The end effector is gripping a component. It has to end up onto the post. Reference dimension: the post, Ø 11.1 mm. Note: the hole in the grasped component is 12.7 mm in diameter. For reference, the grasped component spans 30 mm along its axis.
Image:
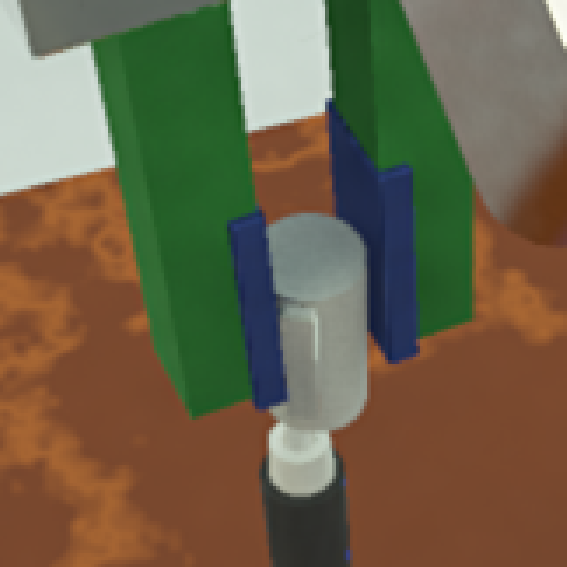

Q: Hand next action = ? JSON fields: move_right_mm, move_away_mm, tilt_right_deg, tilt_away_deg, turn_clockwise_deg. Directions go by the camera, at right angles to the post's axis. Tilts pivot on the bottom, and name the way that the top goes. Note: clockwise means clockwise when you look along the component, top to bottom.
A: {"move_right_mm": -3.4, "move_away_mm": 7.4, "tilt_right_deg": -1, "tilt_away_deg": 3, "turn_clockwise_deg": 0}
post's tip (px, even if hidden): (297, 418)
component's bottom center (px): (316, 392)
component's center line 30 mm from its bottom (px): (309, 258)
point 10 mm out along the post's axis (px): (293, 377)
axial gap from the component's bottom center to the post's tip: 14.3 mm
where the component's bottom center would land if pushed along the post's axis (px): (321, 452)
